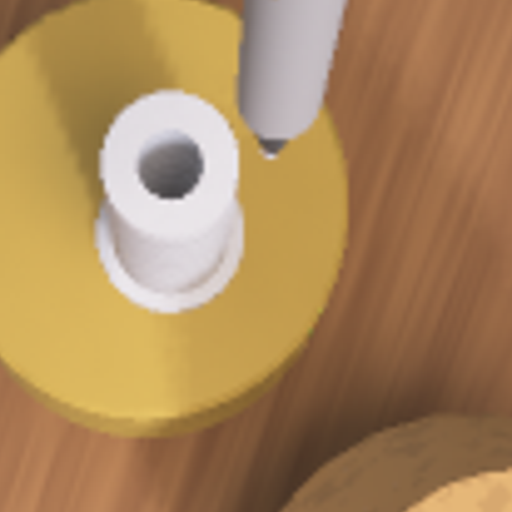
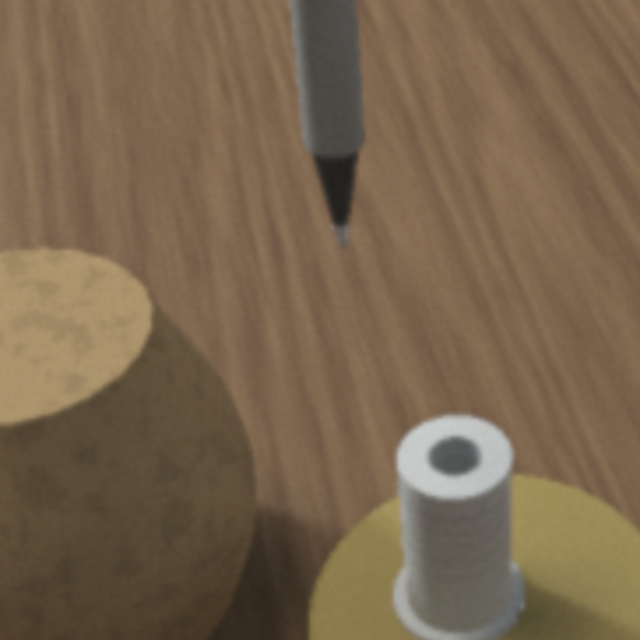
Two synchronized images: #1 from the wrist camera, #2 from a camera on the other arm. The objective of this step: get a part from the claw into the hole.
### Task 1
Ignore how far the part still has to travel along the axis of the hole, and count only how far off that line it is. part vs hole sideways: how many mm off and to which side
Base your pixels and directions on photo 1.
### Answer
10.2 mm, right
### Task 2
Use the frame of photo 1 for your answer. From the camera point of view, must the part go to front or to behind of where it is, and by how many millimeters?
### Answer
To behind, 8.8 mm
